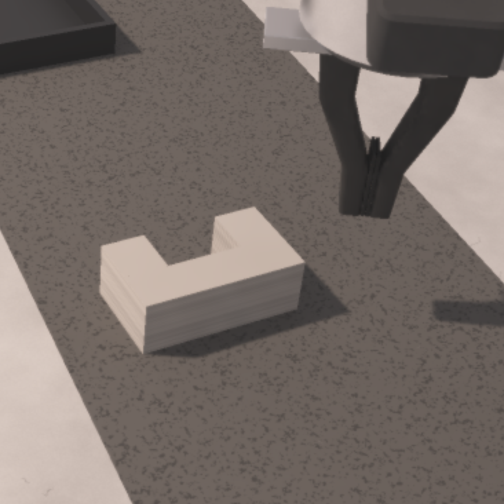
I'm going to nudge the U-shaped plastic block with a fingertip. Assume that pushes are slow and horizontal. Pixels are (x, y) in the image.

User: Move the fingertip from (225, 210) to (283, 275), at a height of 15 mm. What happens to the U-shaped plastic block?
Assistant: It slides, and turns clockwise by about 40° (seen from above).
